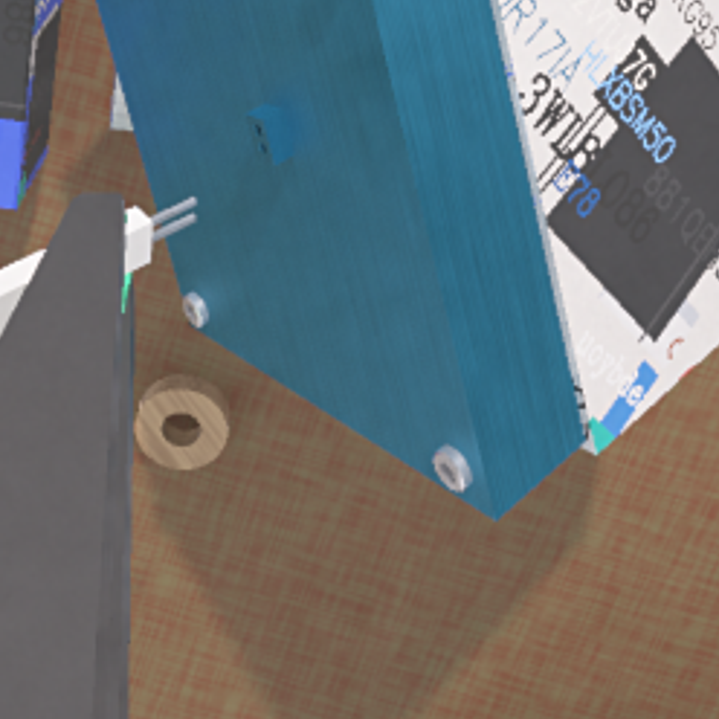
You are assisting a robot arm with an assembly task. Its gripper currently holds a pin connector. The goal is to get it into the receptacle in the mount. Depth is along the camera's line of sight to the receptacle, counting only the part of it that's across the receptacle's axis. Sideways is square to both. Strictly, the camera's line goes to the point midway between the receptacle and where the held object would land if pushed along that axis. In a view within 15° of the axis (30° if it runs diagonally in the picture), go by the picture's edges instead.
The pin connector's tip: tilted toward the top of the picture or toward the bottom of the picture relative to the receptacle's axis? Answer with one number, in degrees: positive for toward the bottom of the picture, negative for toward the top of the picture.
4

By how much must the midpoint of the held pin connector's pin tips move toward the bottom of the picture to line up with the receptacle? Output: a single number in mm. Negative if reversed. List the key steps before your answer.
Tip at (194, 209), receptacle at (260, 139)
Gap along the axis ≈ 10.3 mm
Pushed straight in, it lands at (258, 171)
Its miss has a component of 27.0 px toward the bottom of the picture
Scale that way ≈ 7.79 px/mm
Offset = 27.0 / 7.79 = 3.5 mm
Final answer: -3.5

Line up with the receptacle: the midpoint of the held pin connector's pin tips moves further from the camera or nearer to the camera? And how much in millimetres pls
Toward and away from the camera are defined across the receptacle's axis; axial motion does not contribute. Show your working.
Tip at (194, 209), receptacle at (260, 139)
Gap along the axis ≈ 10.3 mm
Pushed straight in, it lands at (258, 171)
Its miss has a component of 16.5 px further from the camera
Scale that way ≈ 3.37 px/mm
Offset = 16.5 / 3.37 = 4.9 mm
Final answer: 4.9 mm nearer

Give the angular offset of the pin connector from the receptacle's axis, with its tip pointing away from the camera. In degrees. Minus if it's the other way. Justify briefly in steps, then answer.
If it were straight, the pin connector would be seen about 68° from end-on
It's seen about 61° from end-on
Its back end leans 68 - 61 = 7° nearer to the camera, so its tip points further from the camera
Final answer: 7

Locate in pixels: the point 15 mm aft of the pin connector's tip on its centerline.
(92, 258)

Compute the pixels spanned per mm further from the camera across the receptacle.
3.4

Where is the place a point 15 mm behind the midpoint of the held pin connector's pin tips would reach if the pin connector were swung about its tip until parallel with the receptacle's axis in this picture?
(91, 268)

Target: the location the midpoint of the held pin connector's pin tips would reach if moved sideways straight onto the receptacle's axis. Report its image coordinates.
(194, 176)

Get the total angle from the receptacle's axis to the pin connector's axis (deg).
7
